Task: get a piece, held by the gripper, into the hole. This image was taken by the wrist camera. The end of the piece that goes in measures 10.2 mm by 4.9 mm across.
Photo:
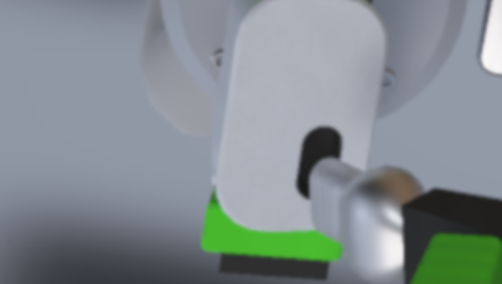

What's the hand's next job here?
Swing the piece's tail end 28° left and 9° toward the camera, pivoting on its tip. Turn it 12° clockwise, as seen from its tail end. Move the piece 0.7 mm right and 1.2 mm away from the camera. Then push it straight in.

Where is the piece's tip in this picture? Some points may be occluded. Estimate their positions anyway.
(324, 194)

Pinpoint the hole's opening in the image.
(319, 163)

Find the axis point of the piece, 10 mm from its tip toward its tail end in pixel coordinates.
(376, 219)

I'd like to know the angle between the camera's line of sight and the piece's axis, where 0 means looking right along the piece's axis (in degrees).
45

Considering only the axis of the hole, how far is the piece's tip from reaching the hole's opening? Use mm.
11.5 mm

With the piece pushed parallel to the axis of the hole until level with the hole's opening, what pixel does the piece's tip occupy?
(312, 157)
